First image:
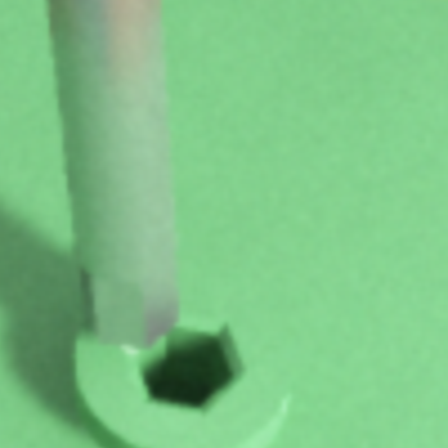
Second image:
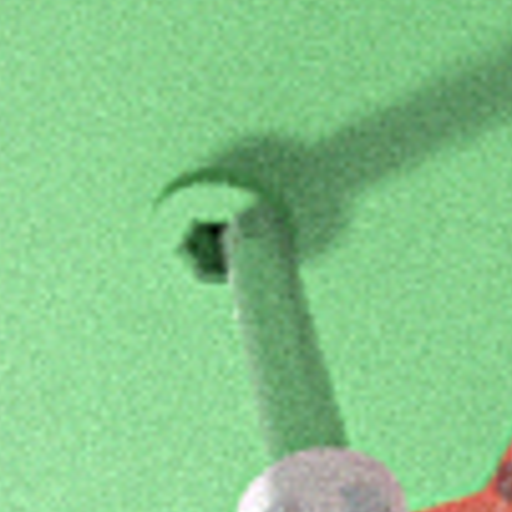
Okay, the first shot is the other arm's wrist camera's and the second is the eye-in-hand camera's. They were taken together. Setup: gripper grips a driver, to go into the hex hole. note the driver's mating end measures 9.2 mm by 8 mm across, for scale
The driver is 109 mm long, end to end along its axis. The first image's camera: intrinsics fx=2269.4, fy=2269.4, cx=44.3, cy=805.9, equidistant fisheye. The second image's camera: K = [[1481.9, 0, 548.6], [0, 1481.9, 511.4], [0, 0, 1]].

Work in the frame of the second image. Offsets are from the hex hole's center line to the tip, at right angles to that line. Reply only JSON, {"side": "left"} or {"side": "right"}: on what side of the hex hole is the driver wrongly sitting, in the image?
{"side": "right"}
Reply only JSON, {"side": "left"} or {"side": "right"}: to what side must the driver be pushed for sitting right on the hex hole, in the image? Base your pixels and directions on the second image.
{"side": "left"}
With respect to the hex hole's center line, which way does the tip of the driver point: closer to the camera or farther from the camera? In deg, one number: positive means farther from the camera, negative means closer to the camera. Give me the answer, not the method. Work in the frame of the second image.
4
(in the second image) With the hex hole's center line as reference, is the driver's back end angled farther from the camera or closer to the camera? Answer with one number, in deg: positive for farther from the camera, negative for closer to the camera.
-4
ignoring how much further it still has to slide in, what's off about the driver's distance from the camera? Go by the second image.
it's too close
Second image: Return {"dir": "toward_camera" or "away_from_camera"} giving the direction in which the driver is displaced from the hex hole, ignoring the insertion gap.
{"dir": "toward_camera"}
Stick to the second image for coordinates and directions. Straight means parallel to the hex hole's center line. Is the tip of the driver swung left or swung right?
It's swung left.
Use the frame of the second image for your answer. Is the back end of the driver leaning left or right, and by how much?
Right, 11°
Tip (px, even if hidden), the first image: (132, 319)
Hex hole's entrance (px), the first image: (184, 360)
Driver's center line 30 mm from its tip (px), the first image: (110, 81)
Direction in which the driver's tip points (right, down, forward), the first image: [0.09, 0.50, 0.86]
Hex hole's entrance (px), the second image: (219, 251)
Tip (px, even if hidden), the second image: (254, 233)
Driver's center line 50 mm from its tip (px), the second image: (305, 443)
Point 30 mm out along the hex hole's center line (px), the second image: (191, 375)
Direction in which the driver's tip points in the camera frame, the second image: [-0.26, -0.60, 0.75]
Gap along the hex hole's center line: 1 mm
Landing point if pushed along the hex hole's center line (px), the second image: (255, 230)
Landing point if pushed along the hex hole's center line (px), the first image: (131, 324)
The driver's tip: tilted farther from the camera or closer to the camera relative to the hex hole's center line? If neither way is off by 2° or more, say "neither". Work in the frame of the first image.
Closer
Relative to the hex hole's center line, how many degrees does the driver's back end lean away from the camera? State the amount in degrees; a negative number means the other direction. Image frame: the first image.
11
